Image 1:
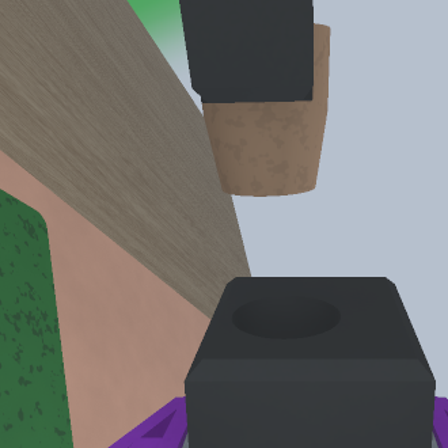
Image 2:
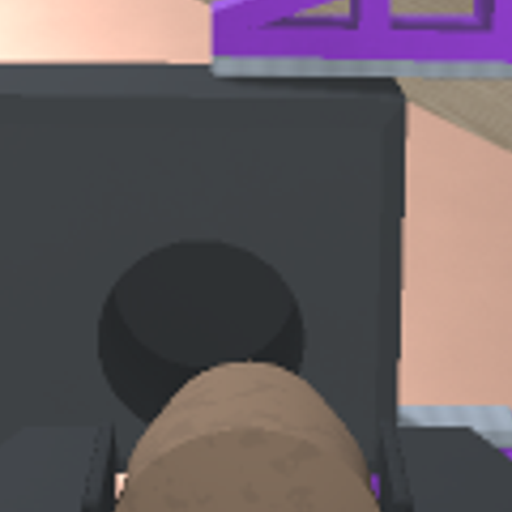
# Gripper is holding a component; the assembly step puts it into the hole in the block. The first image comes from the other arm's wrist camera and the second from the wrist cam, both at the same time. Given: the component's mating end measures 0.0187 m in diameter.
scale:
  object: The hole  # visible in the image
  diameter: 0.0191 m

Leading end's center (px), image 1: (269, 188)
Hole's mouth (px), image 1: (286, 315)
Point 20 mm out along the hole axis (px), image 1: (285, 203)
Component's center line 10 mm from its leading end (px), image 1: (266, 122)
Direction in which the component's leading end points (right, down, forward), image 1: [0.02, 0.96, 0.27]
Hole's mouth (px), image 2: (200, 340)
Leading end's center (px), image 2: (247, 446)
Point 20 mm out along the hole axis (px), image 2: (196, 407)
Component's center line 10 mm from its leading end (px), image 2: (247, 491)
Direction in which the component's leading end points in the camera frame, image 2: [0.00, -0.15, 0.99]
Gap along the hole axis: 0.023 m
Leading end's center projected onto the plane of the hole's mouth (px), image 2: (246, 364)
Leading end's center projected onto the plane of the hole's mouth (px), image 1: (272, 325)
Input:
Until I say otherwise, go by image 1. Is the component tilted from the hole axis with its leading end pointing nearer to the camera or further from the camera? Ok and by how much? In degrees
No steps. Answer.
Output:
0°
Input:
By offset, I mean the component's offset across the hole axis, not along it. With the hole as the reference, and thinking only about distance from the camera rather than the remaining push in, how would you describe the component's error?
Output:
Closer to the camera than the target
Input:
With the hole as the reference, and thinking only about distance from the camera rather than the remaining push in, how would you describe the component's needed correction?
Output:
Further from the camera
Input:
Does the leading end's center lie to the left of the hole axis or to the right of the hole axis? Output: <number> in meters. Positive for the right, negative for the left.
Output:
-0.003
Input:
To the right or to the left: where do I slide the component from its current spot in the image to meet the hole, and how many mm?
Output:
To the right, 3 mm
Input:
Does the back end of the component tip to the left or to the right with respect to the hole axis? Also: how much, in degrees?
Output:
Left, 1°
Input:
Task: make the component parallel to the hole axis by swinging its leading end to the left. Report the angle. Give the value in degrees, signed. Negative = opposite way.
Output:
1
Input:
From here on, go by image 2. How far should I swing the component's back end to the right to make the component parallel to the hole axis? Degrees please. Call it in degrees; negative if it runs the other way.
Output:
0
